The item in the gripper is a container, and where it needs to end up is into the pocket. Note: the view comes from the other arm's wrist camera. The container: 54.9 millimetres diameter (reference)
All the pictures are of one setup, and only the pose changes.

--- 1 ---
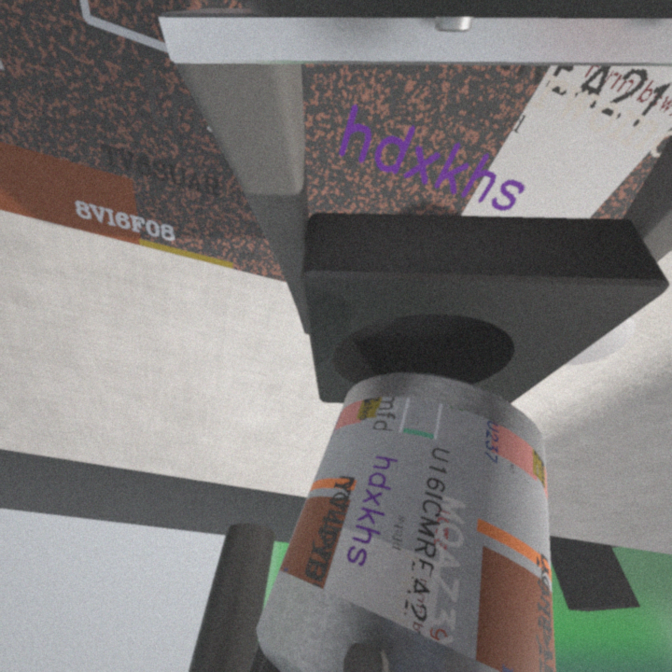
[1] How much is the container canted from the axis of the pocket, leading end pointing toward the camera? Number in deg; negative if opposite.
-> -13
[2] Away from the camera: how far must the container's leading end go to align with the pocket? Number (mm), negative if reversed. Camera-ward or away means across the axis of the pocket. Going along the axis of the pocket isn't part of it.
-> 0.4
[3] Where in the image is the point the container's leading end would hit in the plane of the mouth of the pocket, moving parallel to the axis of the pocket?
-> (427, 361)

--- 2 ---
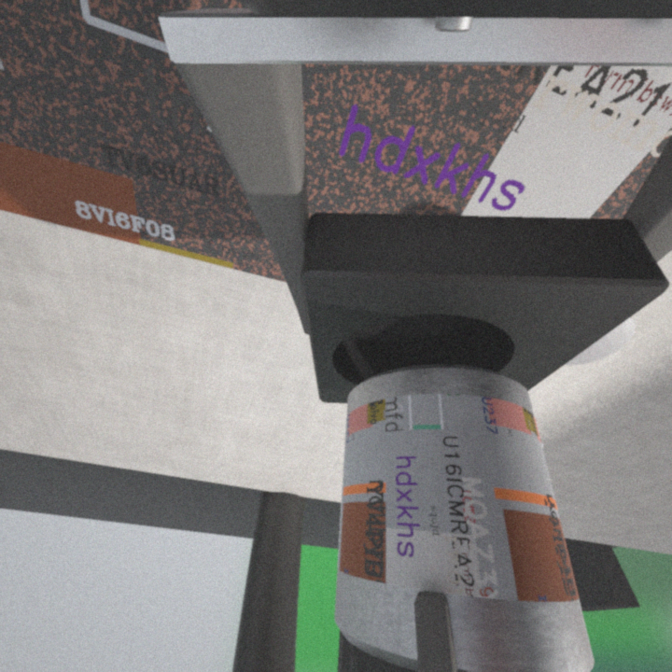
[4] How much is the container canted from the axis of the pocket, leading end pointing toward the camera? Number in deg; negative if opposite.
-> -1
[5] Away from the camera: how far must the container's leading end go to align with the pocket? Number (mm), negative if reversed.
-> -5.0
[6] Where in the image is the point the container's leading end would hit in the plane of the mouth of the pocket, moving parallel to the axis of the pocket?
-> (428, 368)

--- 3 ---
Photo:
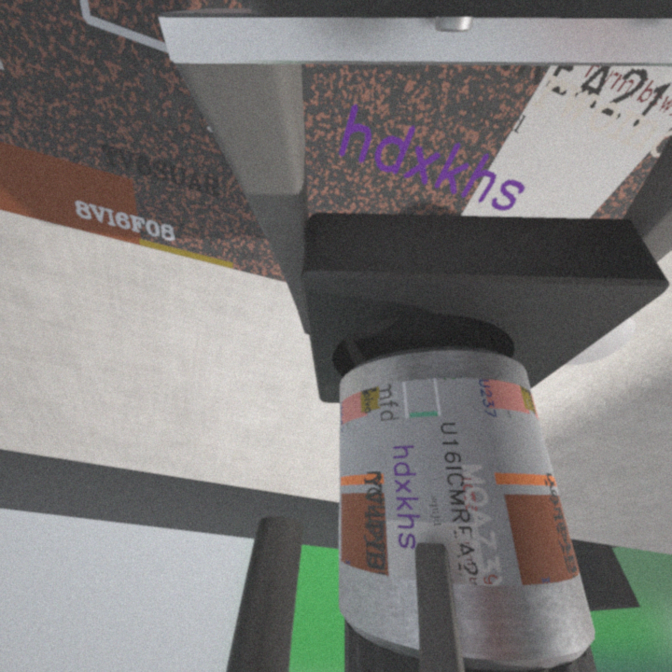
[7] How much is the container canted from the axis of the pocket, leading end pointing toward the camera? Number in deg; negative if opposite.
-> 5
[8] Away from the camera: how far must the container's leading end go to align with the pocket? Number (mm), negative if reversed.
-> 1.5
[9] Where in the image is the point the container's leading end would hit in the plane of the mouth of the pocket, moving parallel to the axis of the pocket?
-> (424, 360)

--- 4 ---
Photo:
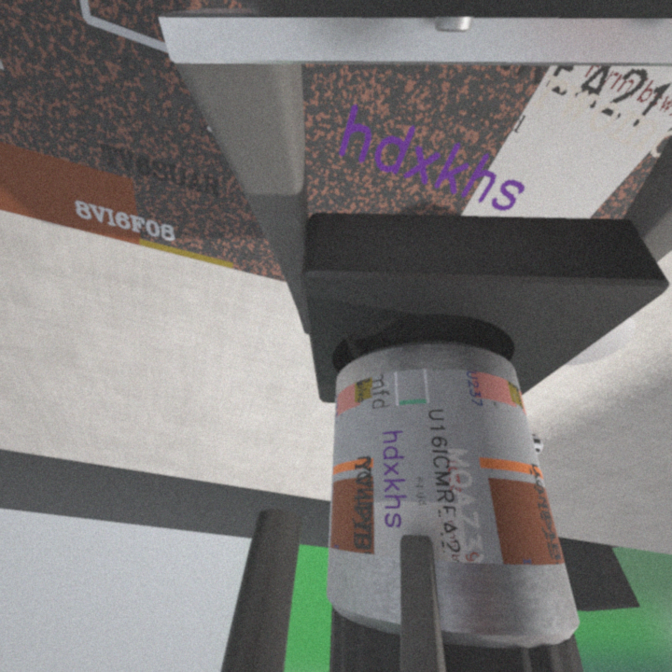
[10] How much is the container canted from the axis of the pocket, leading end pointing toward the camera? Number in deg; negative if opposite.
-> 0
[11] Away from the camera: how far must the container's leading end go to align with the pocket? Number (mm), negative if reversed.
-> -1.3
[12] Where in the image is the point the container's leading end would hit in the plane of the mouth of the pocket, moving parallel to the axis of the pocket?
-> (418, 364)

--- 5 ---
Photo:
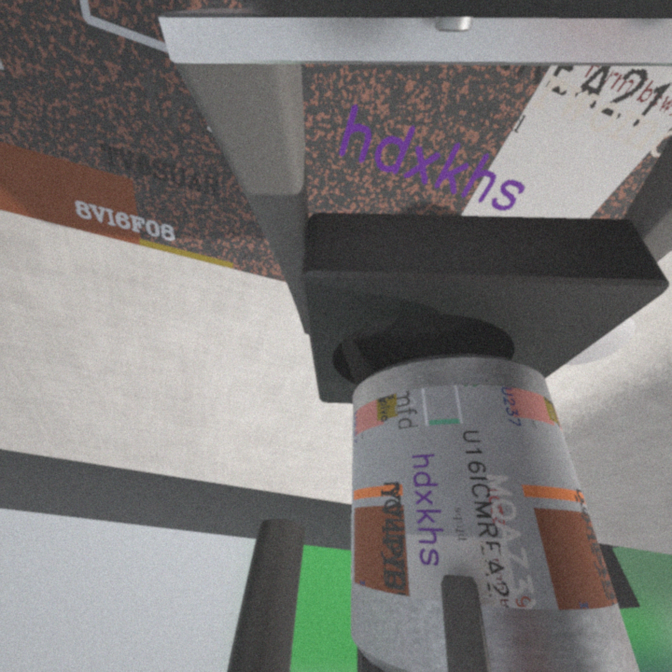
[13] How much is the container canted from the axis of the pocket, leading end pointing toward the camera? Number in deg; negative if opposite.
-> 0
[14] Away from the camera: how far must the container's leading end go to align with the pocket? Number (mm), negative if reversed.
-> 0.9
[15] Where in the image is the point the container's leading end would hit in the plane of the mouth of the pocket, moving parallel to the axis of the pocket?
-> (437, 360)

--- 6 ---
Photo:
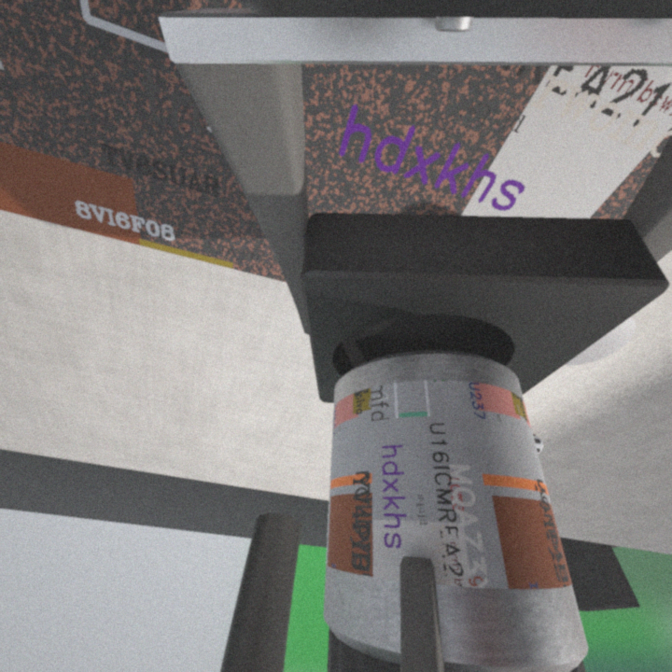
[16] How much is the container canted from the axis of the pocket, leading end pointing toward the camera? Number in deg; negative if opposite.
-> 0
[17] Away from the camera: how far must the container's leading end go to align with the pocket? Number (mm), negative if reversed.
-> 0.0
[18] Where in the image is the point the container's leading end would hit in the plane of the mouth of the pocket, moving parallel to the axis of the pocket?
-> (418, 363)

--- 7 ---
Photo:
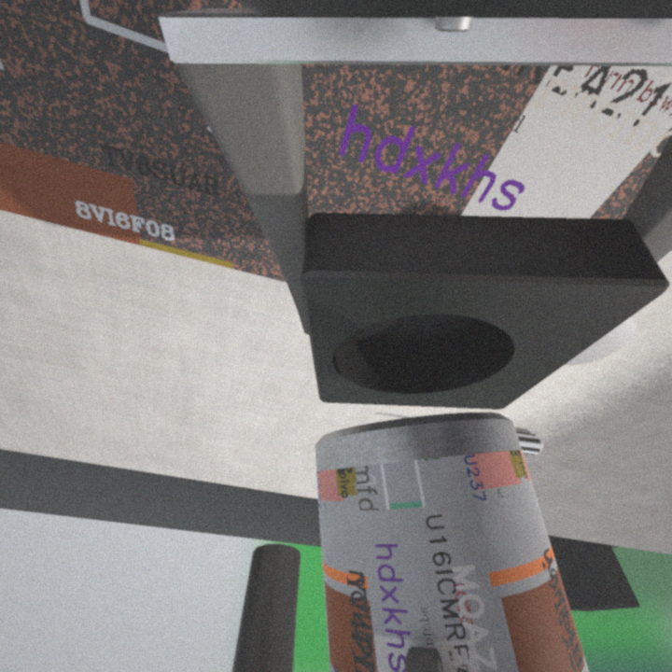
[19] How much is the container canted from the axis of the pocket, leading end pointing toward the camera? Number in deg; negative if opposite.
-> 9
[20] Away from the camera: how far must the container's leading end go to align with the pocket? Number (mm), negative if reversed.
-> 3.3
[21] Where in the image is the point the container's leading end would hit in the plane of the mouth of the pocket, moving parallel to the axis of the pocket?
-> (403, 359)

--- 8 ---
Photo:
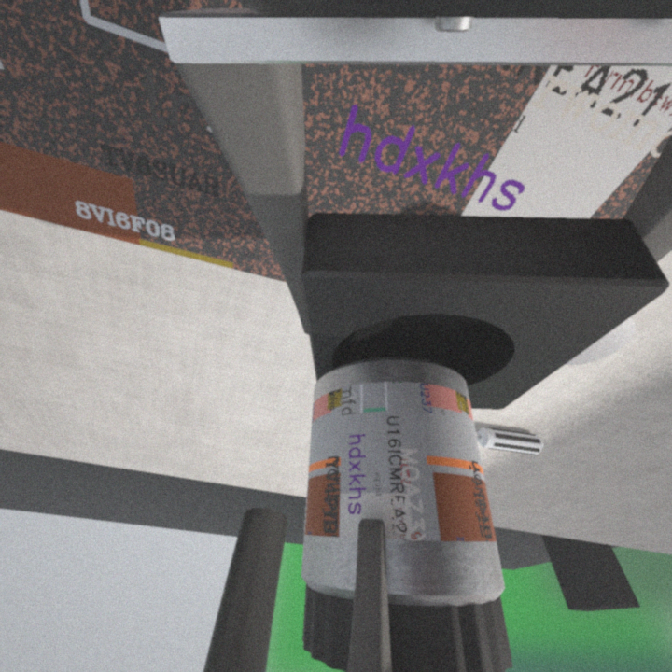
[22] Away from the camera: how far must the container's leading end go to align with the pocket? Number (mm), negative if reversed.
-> -14.6
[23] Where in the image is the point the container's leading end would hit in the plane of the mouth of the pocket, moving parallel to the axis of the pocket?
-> (387, 381)
